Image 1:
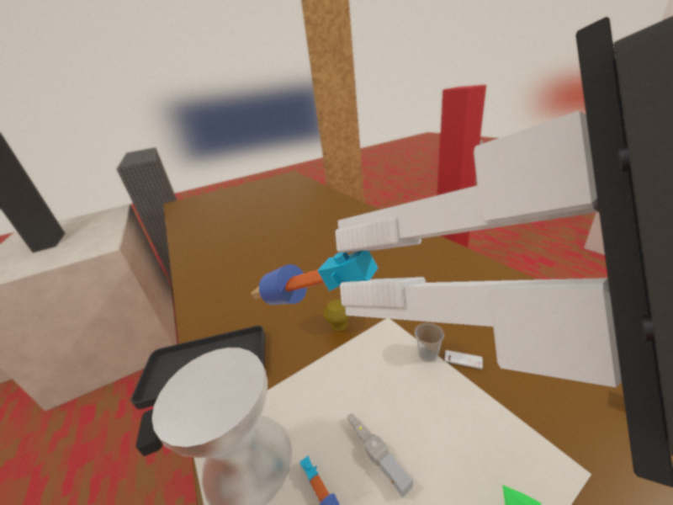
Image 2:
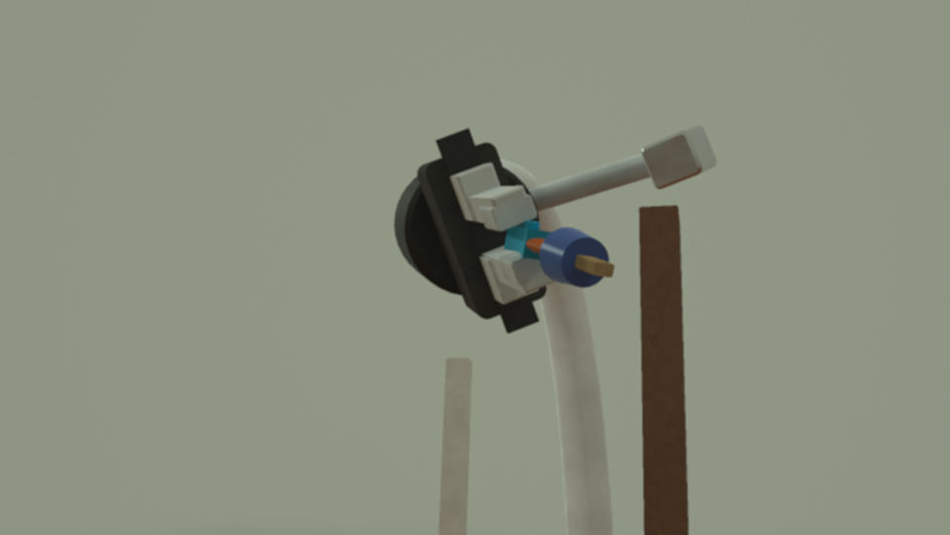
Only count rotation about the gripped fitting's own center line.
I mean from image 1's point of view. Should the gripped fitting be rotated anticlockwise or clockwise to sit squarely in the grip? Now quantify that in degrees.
Clockwise, 29 degrees

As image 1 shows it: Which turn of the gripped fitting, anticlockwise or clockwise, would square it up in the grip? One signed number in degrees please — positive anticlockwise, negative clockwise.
-29

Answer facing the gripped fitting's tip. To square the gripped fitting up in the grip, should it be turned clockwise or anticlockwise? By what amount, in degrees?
Anticlockwise, 29 degrees

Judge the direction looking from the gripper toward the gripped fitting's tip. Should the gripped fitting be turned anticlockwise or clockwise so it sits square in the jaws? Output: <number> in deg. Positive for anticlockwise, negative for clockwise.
-29
